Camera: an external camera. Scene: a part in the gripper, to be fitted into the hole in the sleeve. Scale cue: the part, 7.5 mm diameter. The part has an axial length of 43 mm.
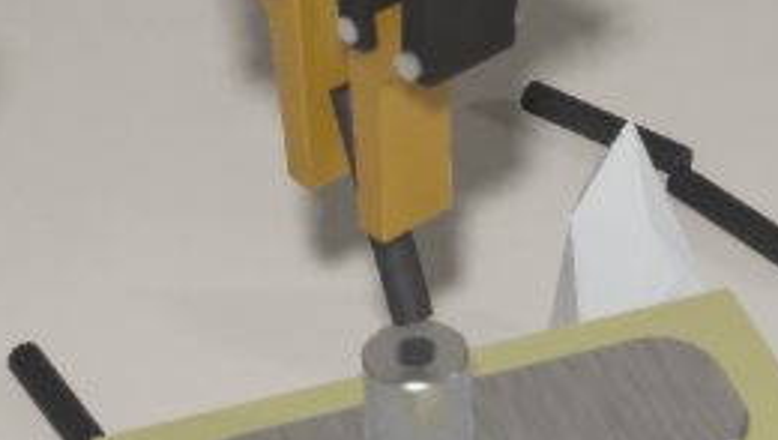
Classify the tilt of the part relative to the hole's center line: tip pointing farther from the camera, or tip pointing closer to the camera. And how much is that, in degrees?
Closer, 20 deg

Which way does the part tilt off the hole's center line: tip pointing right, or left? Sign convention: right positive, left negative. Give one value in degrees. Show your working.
Tip at (412, 317)
30 mm back along its center line: (369, 156)
If it were straight, that would be at (406, 176)
The difference has a component of 36.6 px left
At about 5.83 px/mm, that's 36.6 / 5.83 = 6.3 mm
Its tail end leans asin(6.3 / 30) = 12° that way, so its tip points right
So: 12

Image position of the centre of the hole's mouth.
(415, 351)

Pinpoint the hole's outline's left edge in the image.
(391, 353)

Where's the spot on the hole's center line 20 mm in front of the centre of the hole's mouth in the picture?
(411, 259)

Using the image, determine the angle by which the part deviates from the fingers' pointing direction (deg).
23 deg

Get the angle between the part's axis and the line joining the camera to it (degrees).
72 deg

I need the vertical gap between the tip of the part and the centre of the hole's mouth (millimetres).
7.7 mm

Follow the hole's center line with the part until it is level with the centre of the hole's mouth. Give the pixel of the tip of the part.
(414, 352)

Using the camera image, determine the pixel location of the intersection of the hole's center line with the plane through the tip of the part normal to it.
(413, 316)
